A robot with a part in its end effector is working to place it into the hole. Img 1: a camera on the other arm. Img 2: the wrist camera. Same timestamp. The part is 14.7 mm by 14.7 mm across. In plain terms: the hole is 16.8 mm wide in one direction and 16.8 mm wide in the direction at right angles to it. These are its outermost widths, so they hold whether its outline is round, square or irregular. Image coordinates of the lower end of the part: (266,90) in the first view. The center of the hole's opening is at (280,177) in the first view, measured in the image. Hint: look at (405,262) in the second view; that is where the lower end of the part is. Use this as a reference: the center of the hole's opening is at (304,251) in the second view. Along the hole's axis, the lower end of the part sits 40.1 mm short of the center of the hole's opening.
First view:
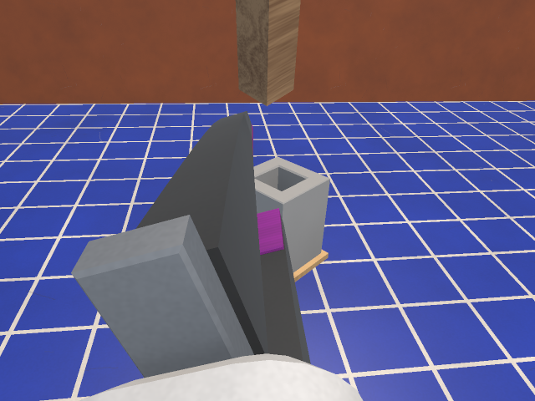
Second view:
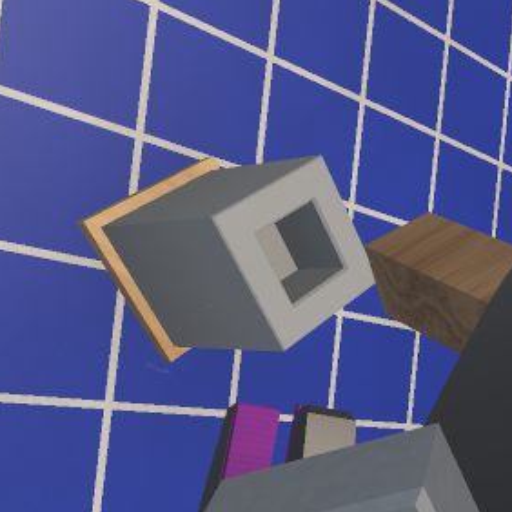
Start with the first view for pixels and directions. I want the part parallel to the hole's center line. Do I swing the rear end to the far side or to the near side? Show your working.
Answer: If it were straight, the part would be seen about 74° from end-on
It's seen about 55° from end-on
Its rear end leans 74 - 55 = 19° to the near side, so its tip points to the far side
Answer: far side
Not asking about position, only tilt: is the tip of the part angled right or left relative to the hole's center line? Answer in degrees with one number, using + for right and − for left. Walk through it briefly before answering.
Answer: Tip at (266,90)
30 mm back along its center line: (267,13)
If it were straight, that would be at (268,4)
The difference has a component of 0.1 px left
At about 2.97 px/mm, that's 0.1 / 2.97 = 0.0 mm
Its rear end leans asin(0.0 / 30) = 0° that way
Answer: 0
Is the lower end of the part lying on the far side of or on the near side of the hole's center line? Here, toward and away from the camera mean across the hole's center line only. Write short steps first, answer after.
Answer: The first view: tip at (266,90), hole at (280,177)
The second view: tip at (405,262), hole at (304,251)
Let g be the gap along the axis, d the offset away from the first view's camera, and s the offset to the right in the first view
s ≈ -7.2 mm
In the first view it looks 32.6 mm out along the axis: 0.89 g + 0.46 d + 0.01 s = 32.6
In the second view it looks 2.9 mm across the axis (down is positive): -0.92 d + 0.4 s = 2.9
Solving: g = 40.0 mm, d = -6.3 mm
Answer: near side
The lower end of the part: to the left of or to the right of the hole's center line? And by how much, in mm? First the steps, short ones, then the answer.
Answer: Tip at (266,90), hole at (280,177)
Gap along the axis ≈ 40.1 mm
Pushed straight in, it lands at (263,183)
Its miss has a component of 16.4 px left
Scale that way ≈ 2.28 px/mm
Offset = 16.4 / 2.28 = 7.2 mm
Answer: 7.2 mm left
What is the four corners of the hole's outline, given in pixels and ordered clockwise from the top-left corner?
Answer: (253,176), (278,165), (306,177), (281,190)
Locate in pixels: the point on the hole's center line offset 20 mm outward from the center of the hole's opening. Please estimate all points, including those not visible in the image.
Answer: (282,135)
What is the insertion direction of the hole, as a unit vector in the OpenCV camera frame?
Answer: [-0.03, 0.86, 0.51]
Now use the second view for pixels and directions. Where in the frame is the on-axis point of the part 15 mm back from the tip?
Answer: (456,286)
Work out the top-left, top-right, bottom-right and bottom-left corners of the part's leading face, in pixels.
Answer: (365,246), (424,215), (440,277), (385,309)
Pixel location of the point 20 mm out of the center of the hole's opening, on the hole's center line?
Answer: (366,248)
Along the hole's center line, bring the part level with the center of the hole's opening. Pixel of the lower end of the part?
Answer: (269,267)
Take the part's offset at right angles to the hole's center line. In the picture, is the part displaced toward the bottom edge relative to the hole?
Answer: Yes
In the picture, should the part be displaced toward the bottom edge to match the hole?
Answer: No
